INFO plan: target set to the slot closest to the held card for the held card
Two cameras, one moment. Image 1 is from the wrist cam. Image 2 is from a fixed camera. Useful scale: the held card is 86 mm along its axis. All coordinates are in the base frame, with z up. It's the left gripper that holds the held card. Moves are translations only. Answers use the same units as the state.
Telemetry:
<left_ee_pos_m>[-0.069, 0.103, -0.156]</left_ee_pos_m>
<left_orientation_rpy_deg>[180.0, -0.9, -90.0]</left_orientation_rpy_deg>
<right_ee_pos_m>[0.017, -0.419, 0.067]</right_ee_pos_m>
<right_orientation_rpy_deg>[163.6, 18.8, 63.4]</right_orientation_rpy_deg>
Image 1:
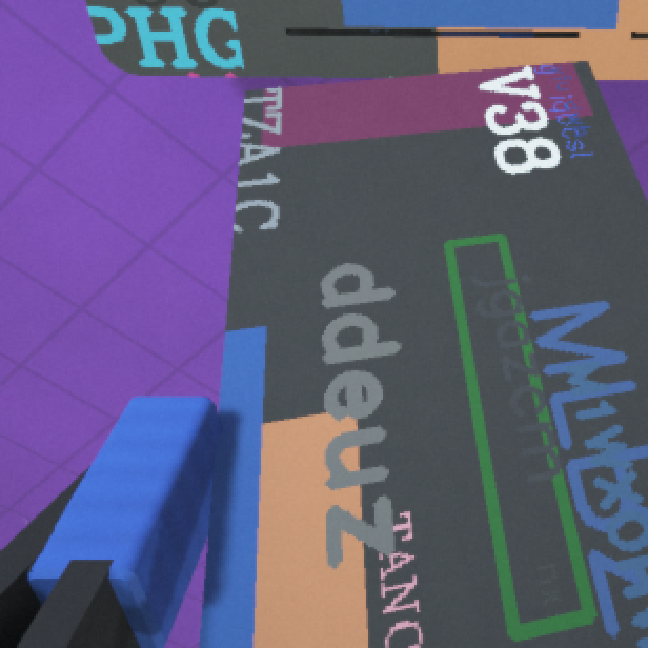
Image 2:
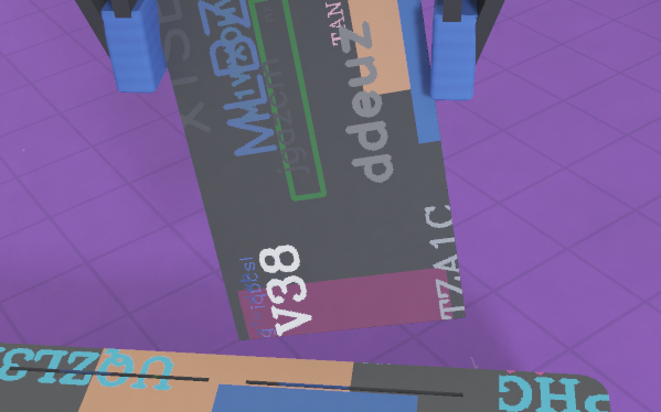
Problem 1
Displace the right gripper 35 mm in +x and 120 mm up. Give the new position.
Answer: [0.052, -0.419, 0.187]
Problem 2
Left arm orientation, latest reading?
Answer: [180.0, -0.9, -90.0]
